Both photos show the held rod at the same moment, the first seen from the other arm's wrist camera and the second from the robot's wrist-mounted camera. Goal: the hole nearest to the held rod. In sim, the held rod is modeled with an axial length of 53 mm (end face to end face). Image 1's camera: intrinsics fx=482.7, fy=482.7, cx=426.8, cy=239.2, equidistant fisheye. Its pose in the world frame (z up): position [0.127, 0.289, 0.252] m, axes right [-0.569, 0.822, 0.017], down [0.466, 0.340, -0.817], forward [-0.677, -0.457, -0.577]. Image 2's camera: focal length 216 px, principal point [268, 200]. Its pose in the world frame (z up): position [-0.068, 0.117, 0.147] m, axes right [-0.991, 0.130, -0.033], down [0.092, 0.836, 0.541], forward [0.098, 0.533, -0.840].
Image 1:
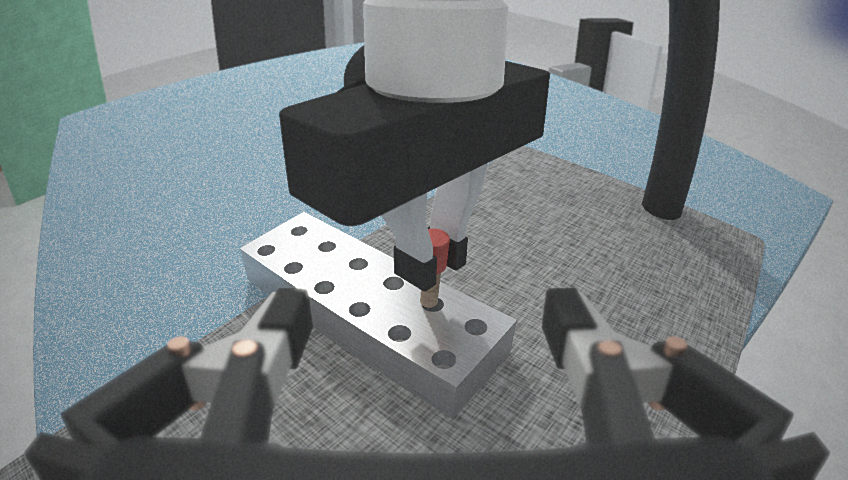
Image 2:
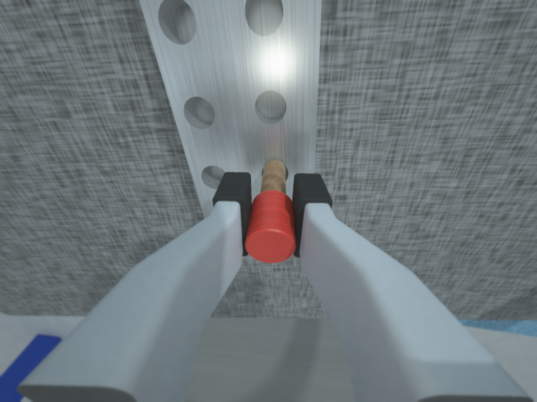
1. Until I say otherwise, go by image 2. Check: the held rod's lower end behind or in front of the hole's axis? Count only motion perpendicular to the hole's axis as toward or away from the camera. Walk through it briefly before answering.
Image 2: tip at [274, 169], hole at [275, 174]
Image 1: tip at [428, 301], hole at [432, 304]
Let g be the gap along the axis, d the offset away from image 2's camera, and s the offset to the right in image 2
s ≈ -0.4 mm
In image 2 it looks -2.5 mm out along the axis: 0.43 g + 0.9 d = -2.5
In image 1 it looks 1.6 mm out along the axis: 0.73 g - 0.44 d + 0.52 s = 1.6
Solving: g = 0.6 mm, d = -3.1 mm
Final answer: In front
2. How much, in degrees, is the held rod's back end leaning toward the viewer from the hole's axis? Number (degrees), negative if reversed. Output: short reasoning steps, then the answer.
Tip at [274, 169]
50 mm back along its center line: [270, 241]
If it were straight, that would be at [272, 233]
The difference has a component of 8.9 px away from the viewer
At about 2.26 px/mm, that's 8.9 / 2.26 = 3.9 mm
Its back end leans asin(3.9 / 50) = 4° that way, so its tip points toward the viewer
Final answer: -4
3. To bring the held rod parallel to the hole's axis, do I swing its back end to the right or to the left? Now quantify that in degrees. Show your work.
Tip at [274, 169]
50 mm back along its center line: [270, 241]
If it were straight, that would be at [272, 233]
The difference has a component of 2.2 px to the left
At about 3.02 px/mm, that's 2.2 / 3.02 = 0.7 mm
Its back end leans asin(0.7 / 50) = 1° that way, so its tip points to the right
Final answer: 1° right
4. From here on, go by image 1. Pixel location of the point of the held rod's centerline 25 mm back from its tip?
[431, 273]
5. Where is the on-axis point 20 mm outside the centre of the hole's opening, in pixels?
[433, 280]
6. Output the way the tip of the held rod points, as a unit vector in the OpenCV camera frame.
[-0.07, 0.78, 0.63]
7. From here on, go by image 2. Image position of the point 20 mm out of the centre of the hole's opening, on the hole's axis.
[274, 193]
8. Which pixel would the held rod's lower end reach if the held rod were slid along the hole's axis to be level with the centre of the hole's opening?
[274, 168]
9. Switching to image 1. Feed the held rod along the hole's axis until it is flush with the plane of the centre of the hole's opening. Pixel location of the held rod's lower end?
[428, 302]
